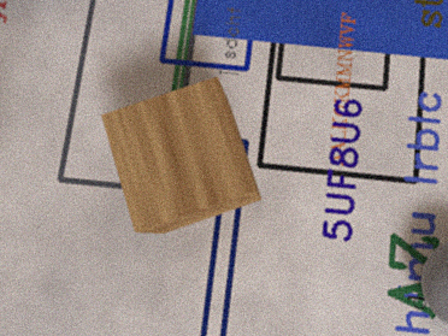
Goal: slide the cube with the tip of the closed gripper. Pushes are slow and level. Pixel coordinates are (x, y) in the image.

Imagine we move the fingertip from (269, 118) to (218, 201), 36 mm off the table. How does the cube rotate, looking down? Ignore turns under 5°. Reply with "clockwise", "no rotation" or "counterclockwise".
clockwise
